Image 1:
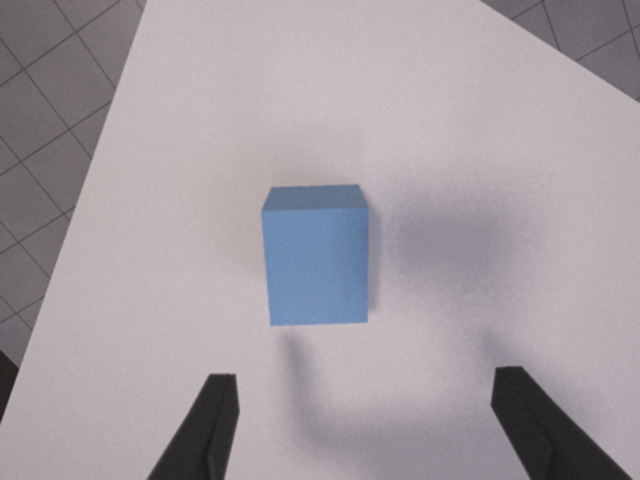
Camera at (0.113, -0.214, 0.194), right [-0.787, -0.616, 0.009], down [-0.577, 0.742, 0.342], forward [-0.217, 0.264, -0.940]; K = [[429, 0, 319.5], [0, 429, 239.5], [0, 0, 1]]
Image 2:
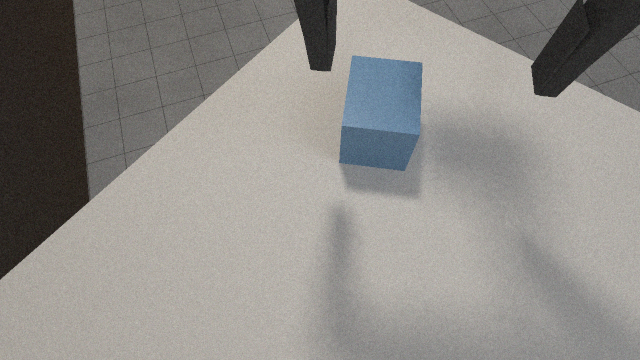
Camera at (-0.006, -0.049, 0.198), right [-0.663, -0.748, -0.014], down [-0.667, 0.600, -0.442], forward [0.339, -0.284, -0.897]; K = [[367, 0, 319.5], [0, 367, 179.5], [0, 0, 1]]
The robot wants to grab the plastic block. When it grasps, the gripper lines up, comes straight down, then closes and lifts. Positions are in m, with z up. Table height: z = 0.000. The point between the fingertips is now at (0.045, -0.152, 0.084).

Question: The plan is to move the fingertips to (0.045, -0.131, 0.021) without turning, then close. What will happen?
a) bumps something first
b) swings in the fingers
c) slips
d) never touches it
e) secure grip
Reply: d
